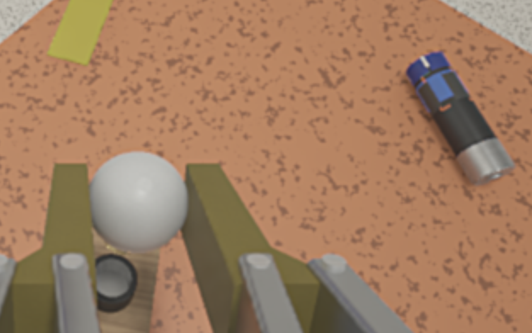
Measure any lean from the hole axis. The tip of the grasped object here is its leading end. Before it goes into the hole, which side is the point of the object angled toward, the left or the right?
It's angled toward the left.

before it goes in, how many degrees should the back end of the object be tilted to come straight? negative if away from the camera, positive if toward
-4°

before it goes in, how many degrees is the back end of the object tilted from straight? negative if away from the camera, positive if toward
+4°
